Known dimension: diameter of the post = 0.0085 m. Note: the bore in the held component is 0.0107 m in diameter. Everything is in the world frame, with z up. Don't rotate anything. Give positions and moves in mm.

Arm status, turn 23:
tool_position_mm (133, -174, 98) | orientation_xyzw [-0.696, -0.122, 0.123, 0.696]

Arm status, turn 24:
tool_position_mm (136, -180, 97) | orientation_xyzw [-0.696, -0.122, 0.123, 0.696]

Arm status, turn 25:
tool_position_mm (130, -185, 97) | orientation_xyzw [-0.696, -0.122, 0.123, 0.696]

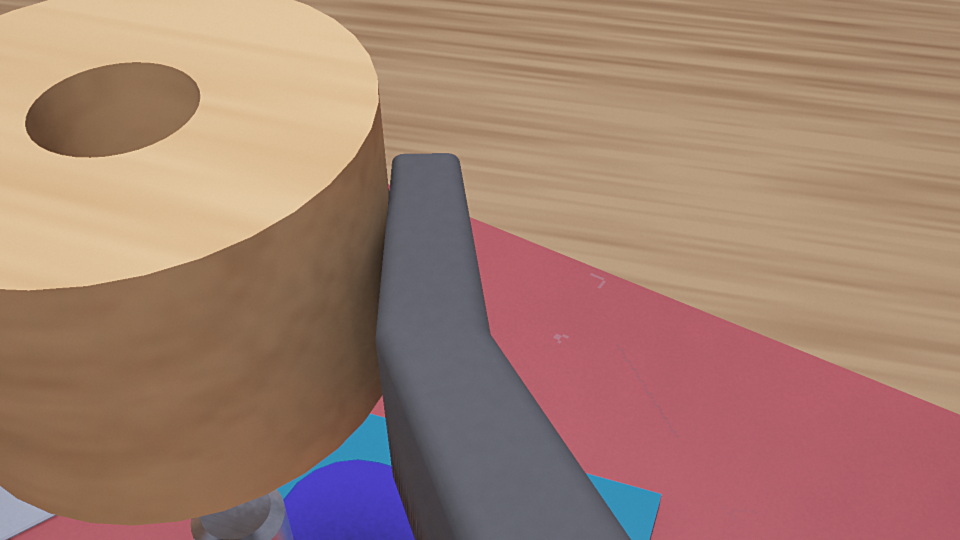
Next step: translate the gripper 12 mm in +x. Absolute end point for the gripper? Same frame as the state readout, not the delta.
(142, -185, 97)
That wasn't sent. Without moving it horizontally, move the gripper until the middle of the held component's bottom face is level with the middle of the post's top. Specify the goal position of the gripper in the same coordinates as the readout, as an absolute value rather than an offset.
(130, -185, 76)
